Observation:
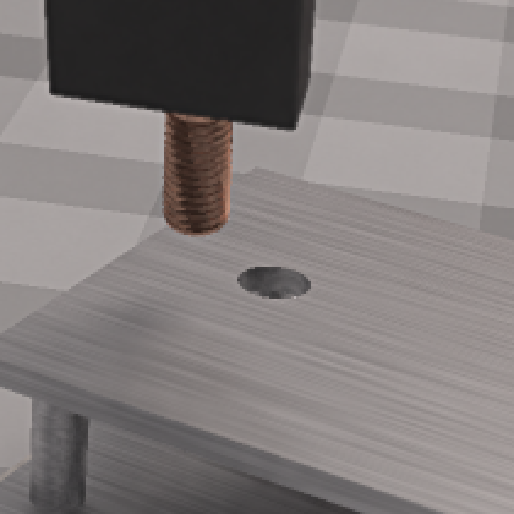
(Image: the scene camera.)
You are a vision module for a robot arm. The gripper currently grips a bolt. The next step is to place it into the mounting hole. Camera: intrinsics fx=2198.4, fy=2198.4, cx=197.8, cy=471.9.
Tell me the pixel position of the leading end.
x=196, y=216

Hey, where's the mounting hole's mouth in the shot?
x=274, y=282

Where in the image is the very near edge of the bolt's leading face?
x=194, y=237

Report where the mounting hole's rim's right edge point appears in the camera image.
x=311, y=285

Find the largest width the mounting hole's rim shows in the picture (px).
74

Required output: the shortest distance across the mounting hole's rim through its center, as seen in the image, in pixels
32

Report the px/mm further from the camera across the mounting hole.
4.7

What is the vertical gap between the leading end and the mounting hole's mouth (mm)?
7

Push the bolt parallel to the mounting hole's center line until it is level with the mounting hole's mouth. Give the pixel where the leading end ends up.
x=190, y=291

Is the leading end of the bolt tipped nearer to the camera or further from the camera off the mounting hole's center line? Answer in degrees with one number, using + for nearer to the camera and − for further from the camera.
-17

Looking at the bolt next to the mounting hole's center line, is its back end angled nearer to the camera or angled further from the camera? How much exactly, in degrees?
17° nearer

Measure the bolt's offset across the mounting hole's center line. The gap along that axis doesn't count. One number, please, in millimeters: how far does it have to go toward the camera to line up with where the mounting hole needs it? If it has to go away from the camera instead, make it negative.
-3 mm

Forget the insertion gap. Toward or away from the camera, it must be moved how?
Away from the camera

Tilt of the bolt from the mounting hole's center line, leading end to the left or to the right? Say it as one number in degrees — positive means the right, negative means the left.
2
